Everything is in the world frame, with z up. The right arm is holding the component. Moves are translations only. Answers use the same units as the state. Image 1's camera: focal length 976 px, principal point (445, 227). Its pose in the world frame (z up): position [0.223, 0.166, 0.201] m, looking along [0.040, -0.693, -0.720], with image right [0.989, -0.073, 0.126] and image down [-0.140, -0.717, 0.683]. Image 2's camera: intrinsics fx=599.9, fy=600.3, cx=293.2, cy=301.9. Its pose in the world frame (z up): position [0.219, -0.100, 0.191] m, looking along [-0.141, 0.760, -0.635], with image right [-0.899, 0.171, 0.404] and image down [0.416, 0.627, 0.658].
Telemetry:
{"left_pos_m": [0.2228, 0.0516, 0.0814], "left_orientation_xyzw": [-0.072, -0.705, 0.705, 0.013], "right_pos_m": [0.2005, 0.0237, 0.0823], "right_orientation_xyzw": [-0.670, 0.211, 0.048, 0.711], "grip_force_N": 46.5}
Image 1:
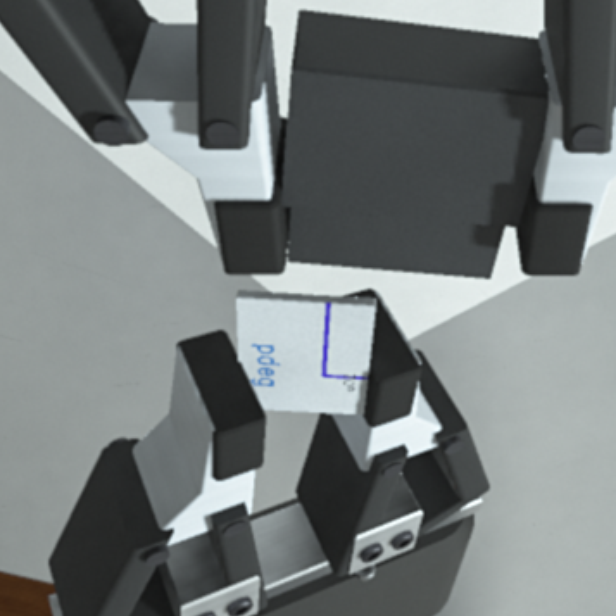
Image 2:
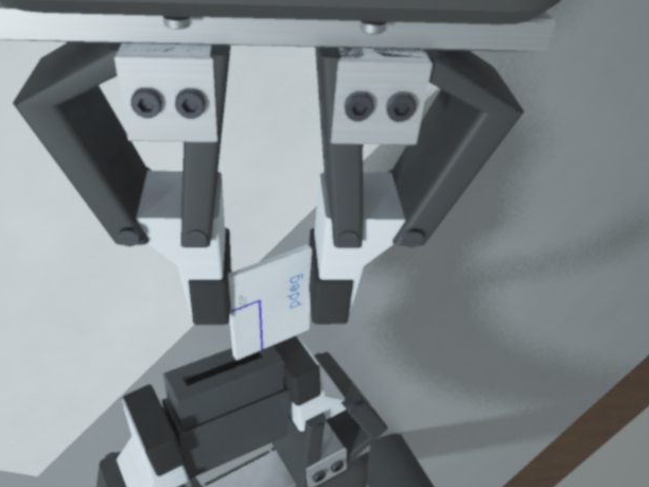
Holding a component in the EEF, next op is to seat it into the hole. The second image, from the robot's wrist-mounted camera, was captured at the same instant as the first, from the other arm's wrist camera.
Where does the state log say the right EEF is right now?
[0.2005, 0.0237, 0.0823]
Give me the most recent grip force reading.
46.5 N
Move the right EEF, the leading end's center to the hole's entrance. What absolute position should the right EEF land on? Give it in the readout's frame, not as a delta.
[0.2161, 0.0296, 0.0785]
